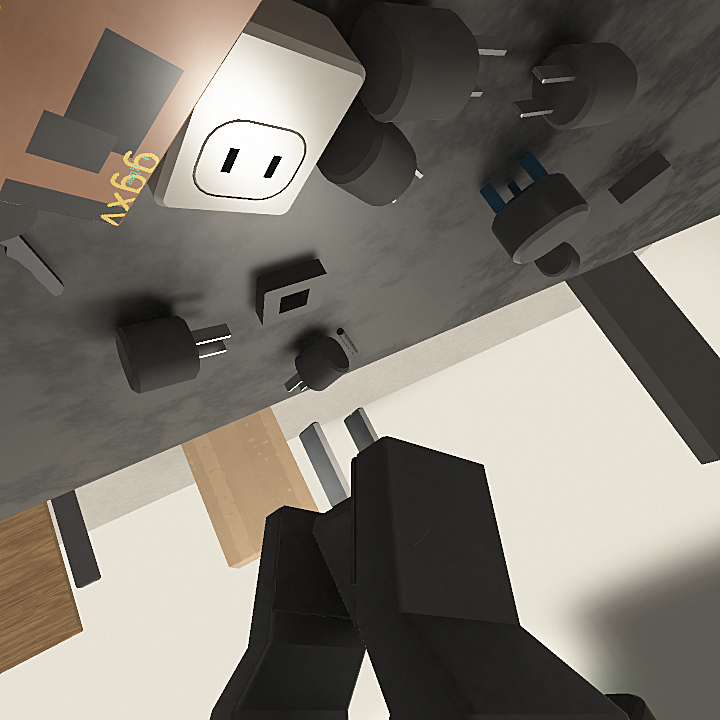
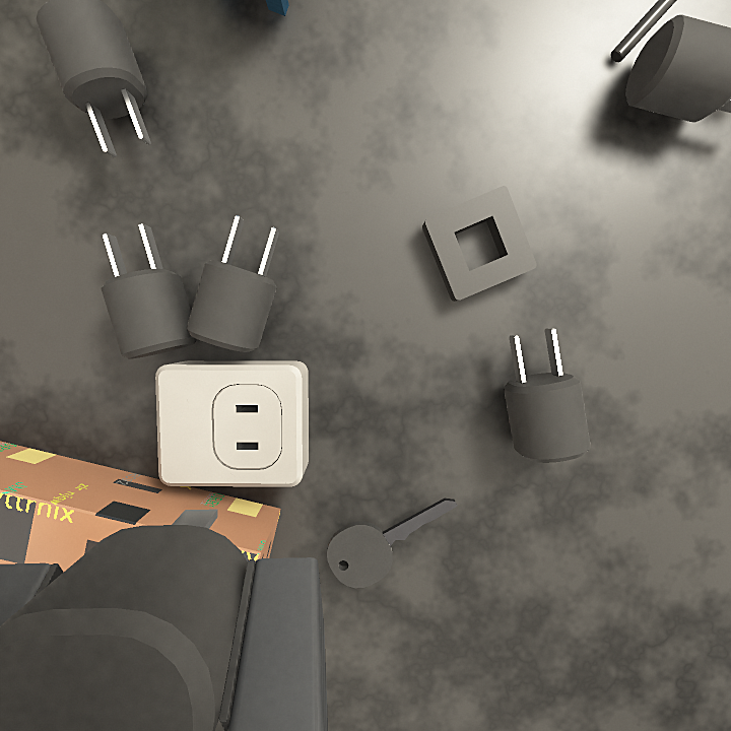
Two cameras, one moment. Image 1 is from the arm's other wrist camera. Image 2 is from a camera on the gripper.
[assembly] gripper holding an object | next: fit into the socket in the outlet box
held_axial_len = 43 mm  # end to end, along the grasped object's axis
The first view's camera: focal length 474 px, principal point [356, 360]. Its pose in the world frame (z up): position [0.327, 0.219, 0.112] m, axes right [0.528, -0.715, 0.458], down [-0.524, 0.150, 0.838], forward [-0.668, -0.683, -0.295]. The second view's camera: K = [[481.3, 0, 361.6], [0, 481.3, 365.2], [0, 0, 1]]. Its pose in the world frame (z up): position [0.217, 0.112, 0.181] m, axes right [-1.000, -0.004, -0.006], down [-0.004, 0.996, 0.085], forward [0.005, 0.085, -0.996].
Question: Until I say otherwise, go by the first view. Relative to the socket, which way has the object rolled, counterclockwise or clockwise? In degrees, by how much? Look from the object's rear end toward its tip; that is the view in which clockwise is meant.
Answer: counterclockwise, 1°
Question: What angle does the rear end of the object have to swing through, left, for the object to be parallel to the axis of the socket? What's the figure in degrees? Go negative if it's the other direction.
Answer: -1
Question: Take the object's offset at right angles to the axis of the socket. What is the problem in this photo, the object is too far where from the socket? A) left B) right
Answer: A
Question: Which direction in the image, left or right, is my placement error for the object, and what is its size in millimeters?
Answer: Left, 11.6 mm
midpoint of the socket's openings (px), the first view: [252, 164]
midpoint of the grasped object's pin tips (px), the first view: [331, 420]
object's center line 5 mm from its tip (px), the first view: [341, 440]
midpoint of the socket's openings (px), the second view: [247, 427]
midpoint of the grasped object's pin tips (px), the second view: [203, 543]
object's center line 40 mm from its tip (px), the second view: [94, 701]
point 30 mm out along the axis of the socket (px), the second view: [220, 450]
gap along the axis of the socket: 69.5 mm
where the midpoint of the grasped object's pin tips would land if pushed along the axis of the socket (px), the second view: [271, 451]
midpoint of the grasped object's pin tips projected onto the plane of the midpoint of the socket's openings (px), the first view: [212, 185]
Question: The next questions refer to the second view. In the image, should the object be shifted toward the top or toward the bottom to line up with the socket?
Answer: Toward the top
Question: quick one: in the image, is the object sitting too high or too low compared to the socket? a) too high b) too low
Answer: b
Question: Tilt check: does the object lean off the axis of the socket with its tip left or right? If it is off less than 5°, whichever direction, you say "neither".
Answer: neither
